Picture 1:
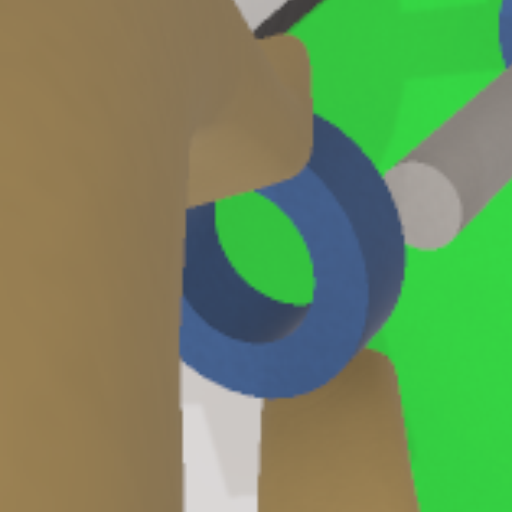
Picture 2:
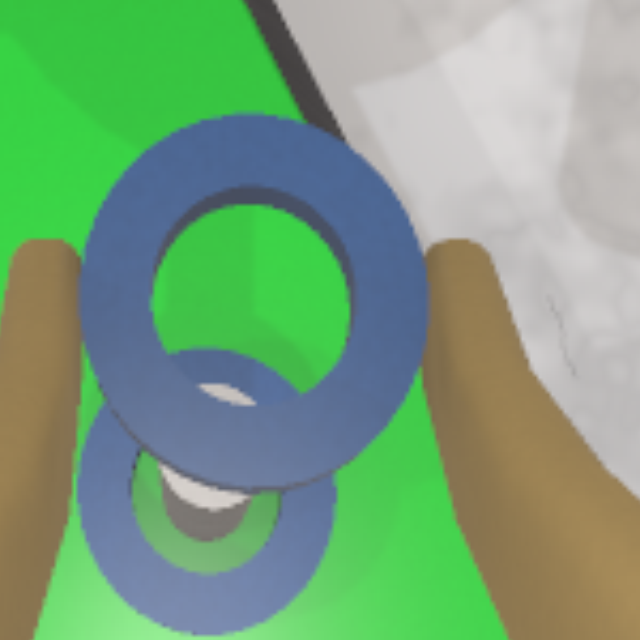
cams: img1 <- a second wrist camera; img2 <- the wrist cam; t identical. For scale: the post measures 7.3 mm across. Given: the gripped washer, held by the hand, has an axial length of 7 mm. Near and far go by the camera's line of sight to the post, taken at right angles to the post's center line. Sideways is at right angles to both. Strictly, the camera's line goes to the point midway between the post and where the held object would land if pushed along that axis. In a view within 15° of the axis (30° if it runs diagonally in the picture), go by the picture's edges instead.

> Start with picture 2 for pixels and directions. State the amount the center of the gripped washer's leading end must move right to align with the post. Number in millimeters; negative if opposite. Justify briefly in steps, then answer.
Leading end at (250, 308), post at (213, 445)
Gap along the axis ≈ 8.5 mm
Pushed straight on, it lands at (247, 325)
Its miss has a component of 36.0 px right
Scale that way ≈ 15.48 px/mm
Offset = 36.0 / 15.48 = 2.3 mm
Answer: -2.3
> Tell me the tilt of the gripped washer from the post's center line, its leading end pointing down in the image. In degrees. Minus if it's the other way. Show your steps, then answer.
Leading end at (250, 308)
10 mm back along its center line: (255, 285)
If it were straight, that would be at (255, 285)
The difference has a component of 0.0 px up in the image
At about 18.34 px/mm, that's 0.0 / 18.34 = 0.0 mm
Its rear end leans asin(0.0 / 10) = 0° that way
Answer: 0
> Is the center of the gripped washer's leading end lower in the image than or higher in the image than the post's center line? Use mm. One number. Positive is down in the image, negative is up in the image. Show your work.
Leading end at (250, 308), post at (213, 445)
Gap along the axis ≈ 8.5 mm
Pushed straight on, it lands at (247, 325)
Its miss has a component of 120.1 px up in the image
Scale that way ≈ 16.85 px/mm
Offset = 120.1 / 16.85 = 7.1 mm
Answer: -7.1
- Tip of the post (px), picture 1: (419, 205)
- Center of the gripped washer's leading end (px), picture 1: (283, 228)
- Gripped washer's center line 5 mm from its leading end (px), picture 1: (250, 256)
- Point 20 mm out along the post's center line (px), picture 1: (297, 319)
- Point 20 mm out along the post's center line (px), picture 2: (218, 417)
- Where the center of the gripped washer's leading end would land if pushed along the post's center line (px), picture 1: (334, 186)
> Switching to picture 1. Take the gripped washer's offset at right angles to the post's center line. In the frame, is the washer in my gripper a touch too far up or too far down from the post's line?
up
